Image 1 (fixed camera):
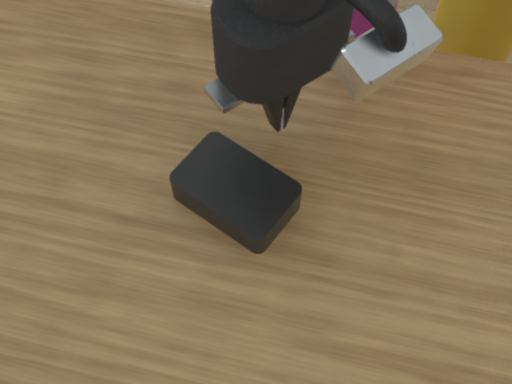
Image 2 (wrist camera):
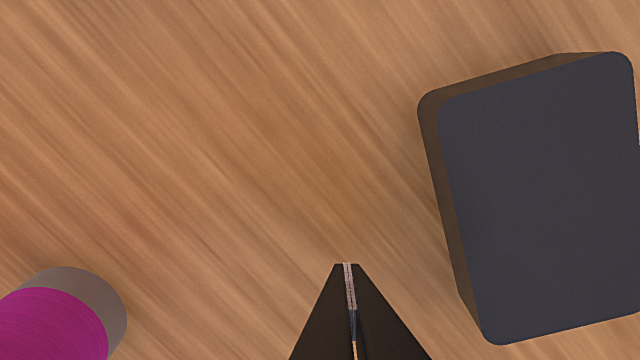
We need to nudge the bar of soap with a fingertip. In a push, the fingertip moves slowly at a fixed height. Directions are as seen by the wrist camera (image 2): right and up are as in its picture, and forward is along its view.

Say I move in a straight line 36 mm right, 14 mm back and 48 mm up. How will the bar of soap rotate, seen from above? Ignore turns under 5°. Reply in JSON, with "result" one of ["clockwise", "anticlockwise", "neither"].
{"result": "clockwise"}

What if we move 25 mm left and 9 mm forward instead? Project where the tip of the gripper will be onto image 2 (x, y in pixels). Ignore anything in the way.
[276, 270]
